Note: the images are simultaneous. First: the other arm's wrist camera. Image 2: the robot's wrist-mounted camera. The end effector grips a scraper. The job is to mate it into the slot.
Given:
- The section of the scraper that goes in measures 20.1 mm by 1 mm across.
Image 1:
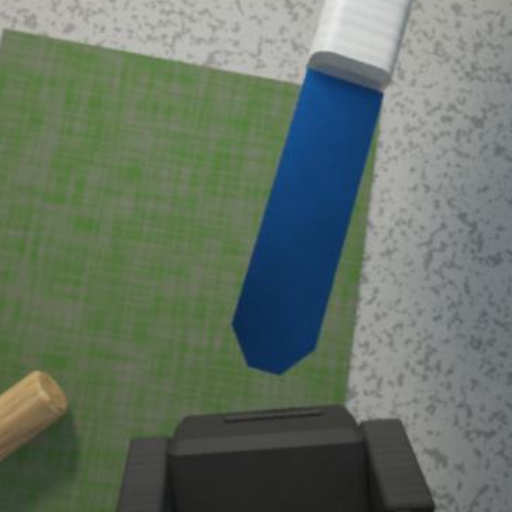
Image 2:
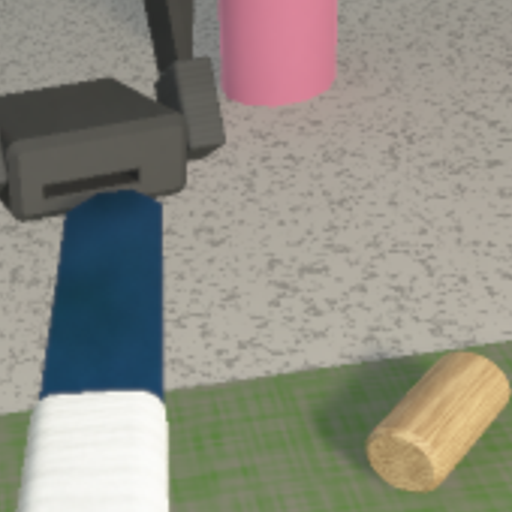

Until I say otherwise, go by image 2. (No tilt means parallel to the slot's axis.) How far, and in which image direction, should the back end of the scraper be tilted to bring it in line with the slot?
20° to the right
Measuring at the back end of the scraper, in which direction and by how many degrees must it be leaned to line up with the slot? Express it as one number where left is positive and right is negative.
-20°
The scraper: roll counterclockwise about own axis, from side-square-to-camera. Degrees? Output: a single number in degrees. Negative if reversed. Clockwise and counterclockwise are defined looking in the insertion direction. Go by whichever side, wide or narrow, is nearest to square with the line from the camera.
9
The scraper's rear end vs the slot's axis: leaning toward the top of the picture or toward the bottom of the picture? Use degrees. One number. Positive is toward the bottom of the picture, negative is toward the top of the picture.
12
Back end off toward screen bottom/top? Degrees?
Toward screen bottom, 12°
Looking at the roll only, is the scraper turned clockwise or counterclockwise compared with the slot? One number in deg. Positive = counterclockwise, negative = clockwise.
6
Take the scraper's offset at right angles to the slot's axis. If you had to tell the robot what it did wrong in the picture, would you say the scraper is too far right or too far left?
I'd say it's too far right.
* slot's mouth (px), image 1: (273,416)
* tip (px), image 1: (263,371)
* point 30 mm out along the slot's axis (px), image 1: (262,286)
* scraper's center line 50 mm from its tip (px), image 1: (321,167)
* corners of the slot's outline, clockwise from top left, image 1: (226,417), (320,410), (322,414), (225,422)
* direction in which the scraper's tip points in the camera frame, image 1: [-0.29, 0.95, -0.14]
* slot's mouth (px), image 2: (92,184)
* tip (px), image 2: (114,191)
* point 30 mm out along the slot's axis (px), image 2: (140,226)
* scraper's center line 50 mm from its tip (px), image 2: (105,330)
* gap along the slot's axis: 10.9 mm
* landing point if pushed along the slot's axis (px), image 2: (98,178)
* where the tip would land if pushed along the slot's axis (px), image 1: (267,418)
